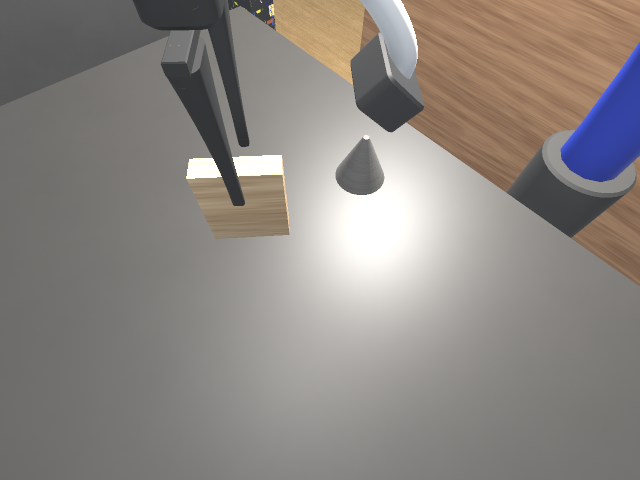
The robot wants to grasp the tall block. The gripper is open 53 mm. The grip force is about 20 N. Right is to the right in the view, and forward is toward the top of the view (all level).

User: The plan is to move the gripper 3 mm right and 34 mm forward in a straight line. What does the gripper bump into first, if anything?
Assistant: The tall block
